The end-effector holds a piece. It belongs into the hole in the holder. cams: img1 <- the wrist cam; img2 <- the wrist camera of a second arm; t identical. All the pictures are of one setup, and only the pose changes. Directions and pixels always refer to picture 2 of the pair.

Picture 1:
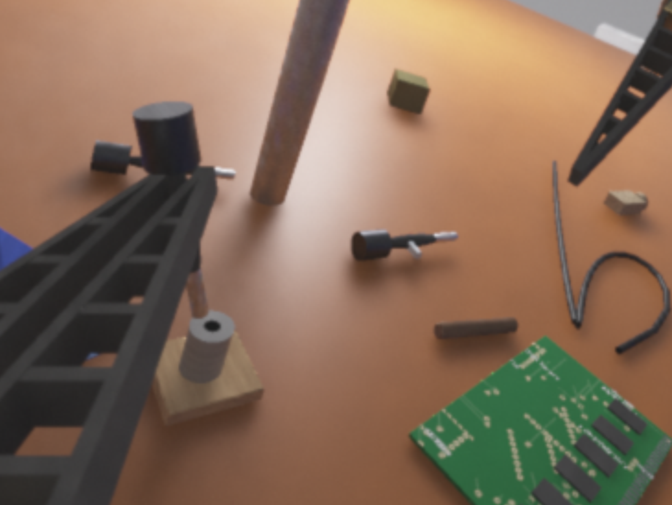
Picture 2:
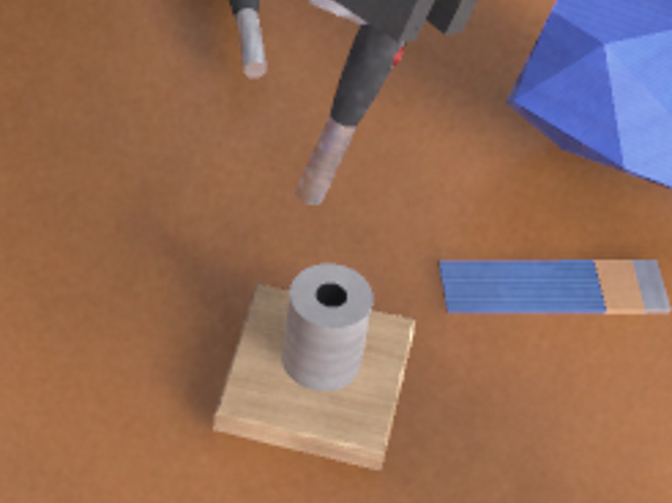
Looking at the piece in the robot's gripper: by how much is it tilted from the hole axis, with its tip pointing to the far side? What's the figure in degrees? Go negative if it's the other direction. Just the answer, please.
-15
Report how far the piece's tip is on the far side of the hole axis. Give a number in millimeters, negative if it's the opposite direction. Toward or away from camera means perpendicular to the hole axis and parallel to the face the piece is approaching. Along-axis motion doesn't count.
+7.7
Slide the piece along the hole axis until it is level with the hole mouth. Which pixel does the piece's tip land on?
(301, 249)

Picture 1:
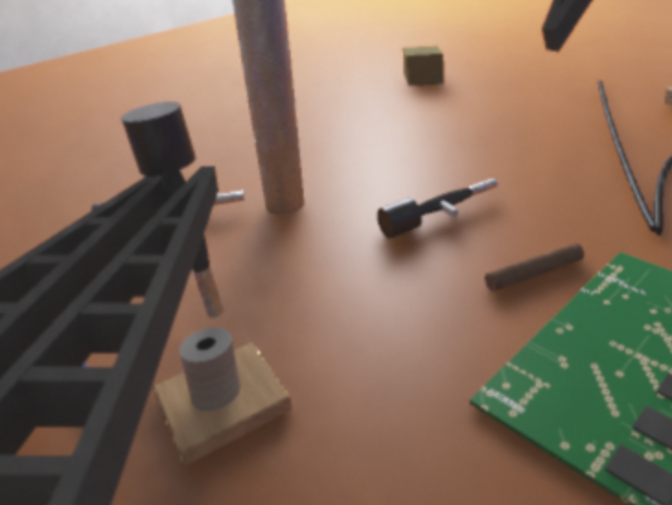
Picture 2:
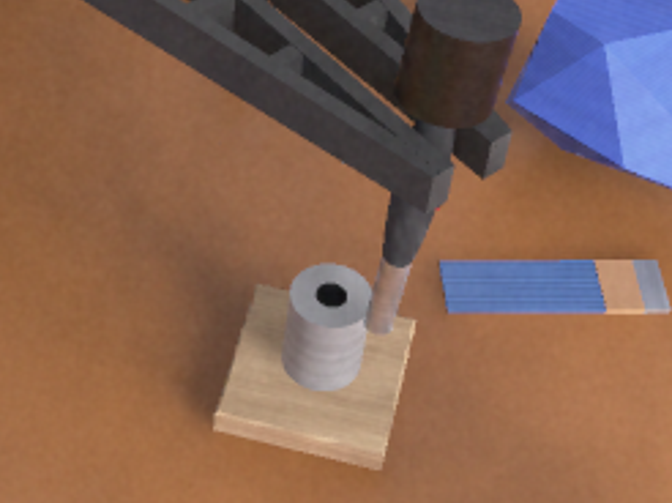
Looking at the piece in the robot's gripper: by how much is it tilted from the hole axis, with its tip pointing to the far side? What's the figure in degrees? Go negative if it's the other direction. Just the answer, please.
-5
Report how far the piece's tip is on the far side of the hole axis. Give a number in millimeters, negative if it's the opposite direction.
-5.5
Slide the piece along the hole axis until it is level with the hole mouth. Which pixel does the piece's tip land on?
(376, 333)

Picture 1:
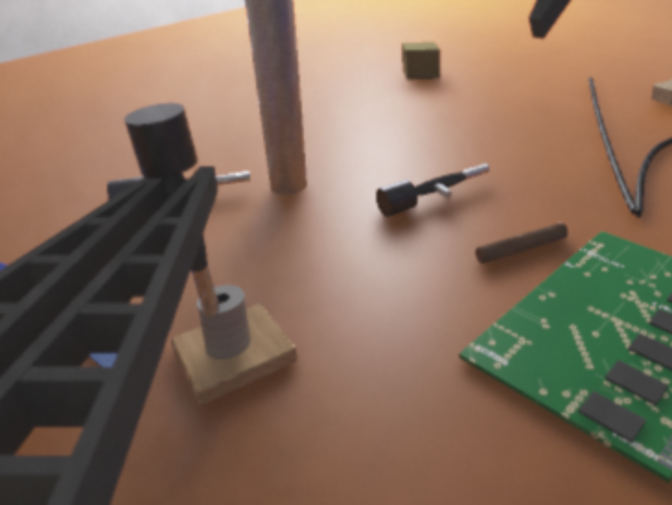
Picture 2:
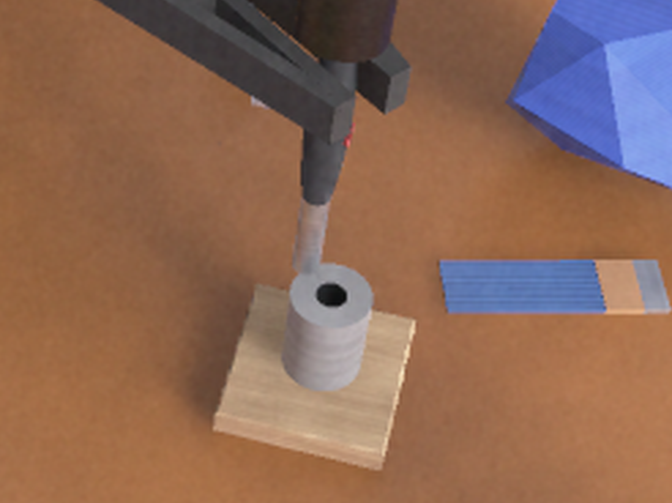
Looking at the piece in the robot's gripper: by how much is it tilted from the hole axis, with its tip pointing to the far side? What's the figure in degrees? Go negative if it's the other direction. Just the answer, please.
-5
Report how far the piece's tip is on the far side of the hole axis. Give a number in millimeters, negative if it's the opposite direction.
+4.2
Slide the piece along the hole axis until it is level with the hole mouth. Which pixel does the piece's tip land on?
(304, 268)

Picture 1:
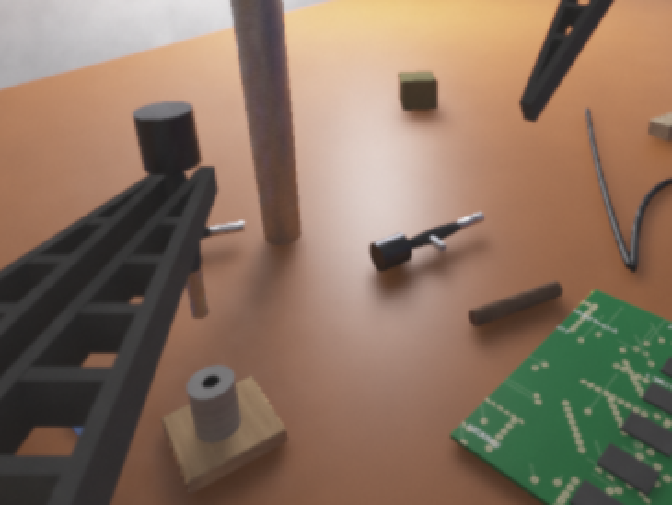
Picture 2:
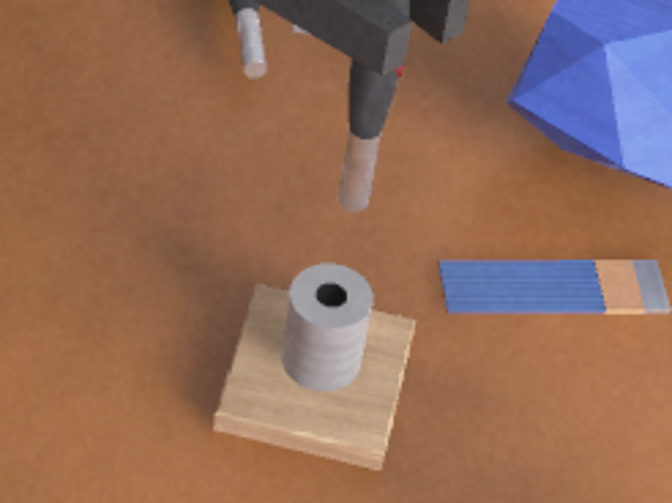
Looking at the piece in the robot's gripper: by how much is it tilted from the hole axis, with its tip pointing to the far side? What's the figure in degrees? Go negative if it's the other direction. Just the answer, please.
0
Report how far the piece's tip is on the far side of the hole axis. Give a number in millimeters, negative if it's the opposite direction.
-0.8
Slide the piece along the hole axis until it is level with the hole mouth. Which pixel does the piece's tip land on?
(336, 300)

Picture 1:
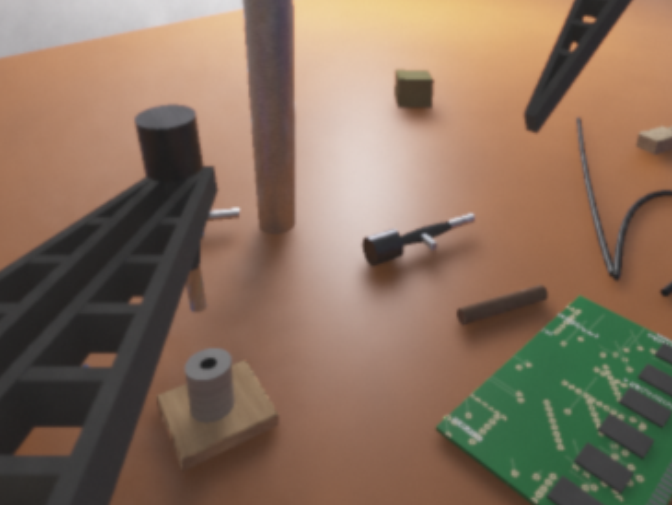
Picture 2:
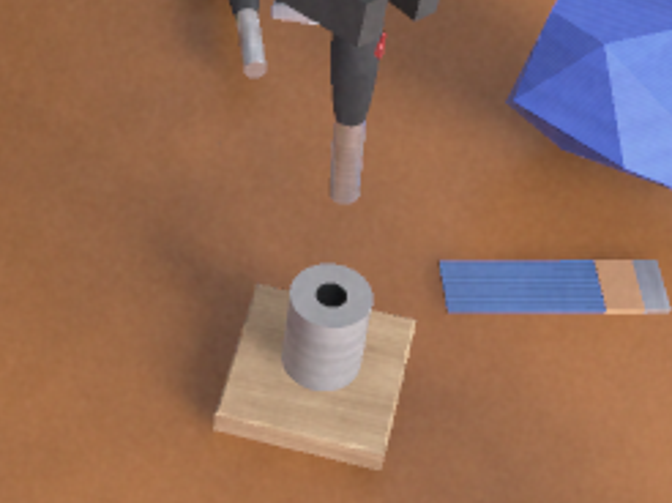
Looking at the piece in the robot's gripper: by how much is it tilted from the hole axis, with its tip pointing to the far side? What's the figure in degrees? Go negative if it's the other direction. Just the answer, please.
-4
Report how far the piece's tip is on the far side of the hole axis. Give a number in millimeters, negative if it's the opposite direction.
+1.2
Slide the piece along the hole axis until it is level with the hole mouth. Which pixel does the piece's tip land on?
(328, 288)
